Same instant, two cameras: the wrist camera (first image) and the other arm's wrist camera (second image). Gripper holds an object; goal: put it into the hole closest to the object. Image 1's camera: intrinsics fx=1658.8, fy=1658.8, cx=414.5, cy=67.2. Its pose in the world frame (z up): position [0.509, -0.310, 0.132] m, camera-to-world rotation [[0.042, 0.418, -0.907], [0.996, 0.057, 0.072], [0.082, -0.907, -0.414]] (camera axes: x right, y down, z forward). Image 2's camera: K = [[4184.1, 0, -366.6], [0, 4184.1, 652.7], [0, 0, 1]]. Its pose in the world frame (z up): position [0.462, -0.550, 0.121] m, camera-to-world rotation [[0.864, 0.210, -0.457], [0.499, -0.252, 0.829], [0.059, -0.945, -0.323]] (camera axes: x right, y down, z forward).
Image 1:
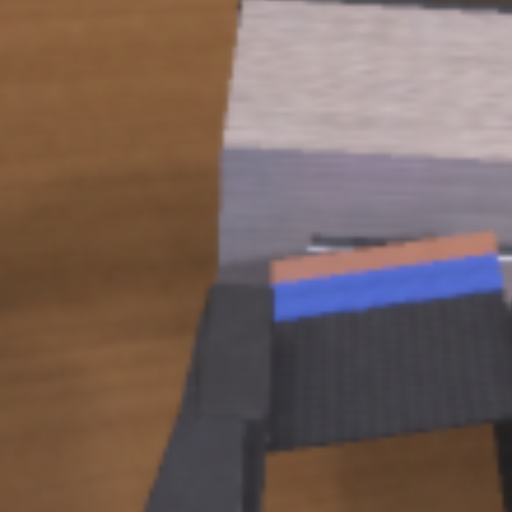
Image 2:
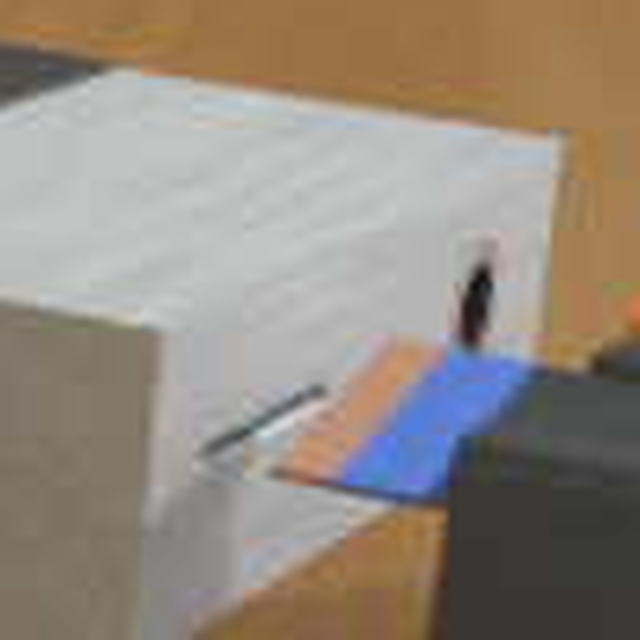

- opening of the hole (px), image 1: x=419, y=248
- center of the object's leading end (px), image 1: x=383, y=249
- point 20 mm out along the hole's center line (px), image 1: x=429, y=367
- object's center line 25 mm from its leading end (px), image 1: x=392, y=409
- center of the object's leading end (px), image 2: x=332, y=405
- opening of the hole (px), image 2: x=265, y=423
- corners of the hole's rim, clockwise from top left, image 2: x=203, y=448, x=325, y=381, x=323, y=399, x=201, y=467
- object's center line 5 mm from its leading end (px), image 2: x=406, y=419
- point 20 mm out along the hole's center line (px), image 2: x=558, y=481
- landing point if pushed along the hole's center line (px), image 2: x=248, y=389
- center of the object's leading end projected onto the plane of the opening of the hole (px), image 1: x=382, y=218
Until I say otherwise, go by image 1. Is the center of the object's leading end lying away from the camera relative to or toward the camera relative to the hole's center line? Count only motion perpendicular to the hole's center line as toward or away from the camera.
toward
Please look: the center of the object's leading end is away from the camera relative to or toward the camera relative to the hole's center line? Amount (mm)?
toward, 3.6 mm
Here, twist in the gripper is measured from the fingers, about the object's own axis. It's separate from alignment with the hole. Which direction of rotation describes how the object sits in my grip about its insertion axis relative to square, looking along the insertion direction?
Counterclockwise
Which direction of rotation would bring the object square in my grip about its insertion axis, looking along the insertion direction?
Clockwise
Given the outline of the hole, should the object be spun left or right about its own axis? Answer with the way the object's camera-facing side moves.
right
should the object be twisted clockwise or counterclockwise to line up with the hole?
clockwise
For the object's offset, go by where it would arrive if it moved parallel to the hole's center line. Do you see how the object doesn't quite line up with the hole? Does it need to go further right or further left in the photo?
It needs to go further right.
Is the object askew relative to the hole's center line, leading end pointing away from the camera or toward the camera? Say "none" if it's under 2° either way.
none
